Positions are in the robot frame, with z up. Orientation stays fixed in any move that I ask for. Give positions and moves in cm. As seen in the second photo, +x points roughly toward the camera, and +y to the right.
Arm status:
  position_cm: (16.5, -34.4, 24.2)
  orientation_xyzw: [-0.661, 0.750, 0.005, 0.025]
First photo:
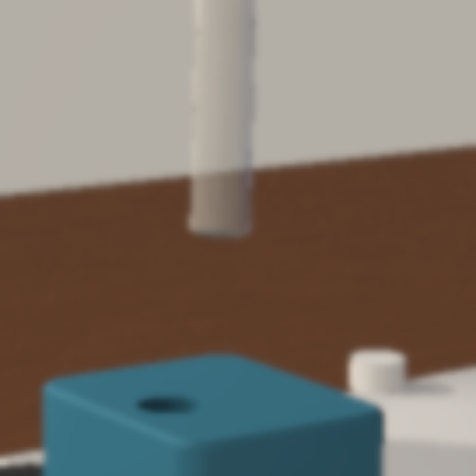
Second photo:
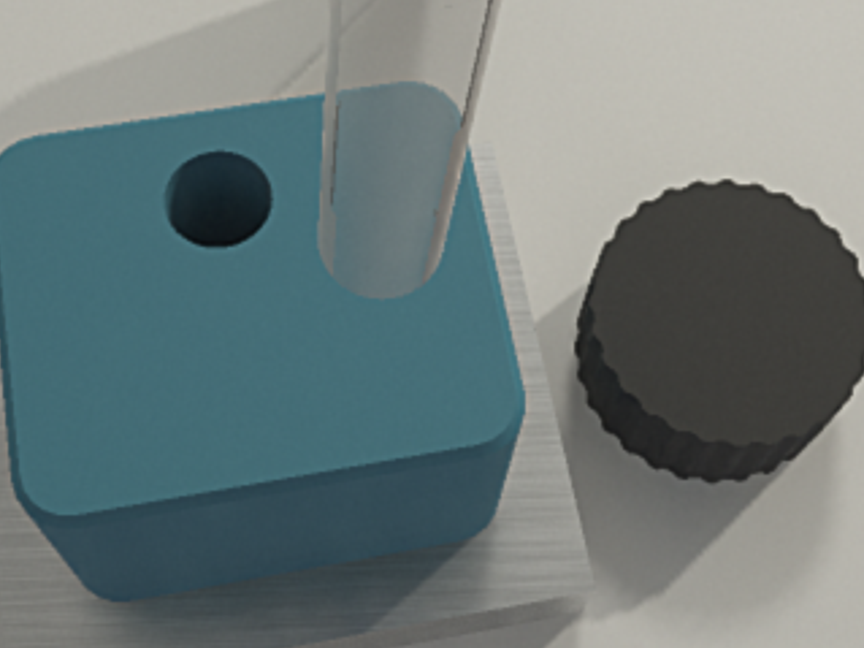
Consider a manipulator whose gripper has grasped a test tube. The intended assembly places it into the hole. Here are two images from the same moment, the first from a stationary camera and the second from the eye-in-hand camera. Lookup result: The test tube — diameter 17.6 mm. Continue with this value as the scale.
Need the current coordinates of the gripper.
(16.5, -34.4, 24.2)
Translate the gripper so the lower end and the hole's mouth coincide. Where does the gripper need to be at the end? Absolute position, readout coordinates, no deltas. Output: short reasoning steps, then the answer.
Now at (16.5, -34.4, 24.2)
Move by (-3.1, -2.5, -4.4)
x: 16.5 - 3.1 = 13.4
y: -34.4 - 2.5 = -36.9
z: 24.2 - 4.4 = 19.8
Answer: (13.4, -36.9, 19.8)
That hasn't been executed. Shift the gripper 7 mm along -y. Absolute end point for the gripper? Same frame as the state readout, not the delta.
(16.5, -35.1, 24.2)
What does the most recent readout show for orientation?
[-0.661, 0.750, 0.005, 0.025]
